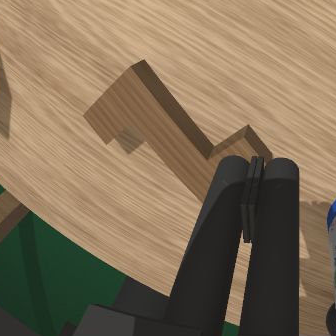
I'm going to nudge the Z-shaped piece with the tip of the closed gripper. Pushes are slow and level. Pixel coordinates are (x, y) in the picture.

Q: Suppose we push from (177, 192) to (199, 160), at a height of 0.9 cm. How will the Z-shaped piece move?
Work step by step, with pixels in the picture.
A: In the picture, it goes mostly up.
The center of mass is at (173, 135).
The push's line passes right of the center of mass.
Pushing up, right of the center of mass, turns it counterclockwise.
Answer: It slides, and turns counterclockwise by about 20° (seen from above).
